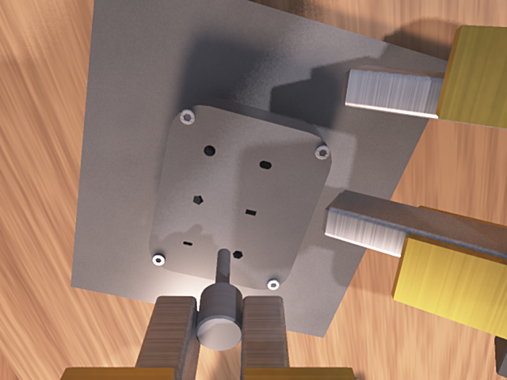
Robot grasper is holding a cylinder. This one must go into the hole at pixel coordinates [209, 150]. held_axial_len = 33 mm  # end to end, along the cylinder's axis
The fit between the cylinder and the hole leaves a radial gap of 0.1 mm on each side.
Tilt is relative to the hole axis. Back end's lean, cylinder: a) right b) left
a

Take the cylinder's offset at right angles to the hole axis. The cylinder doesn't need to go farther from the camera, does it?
No, it doesn't.

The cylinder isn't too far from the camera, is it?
Yes, it is.

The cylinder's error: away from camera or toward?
Away from the camera.

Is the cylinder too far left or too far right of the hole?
right
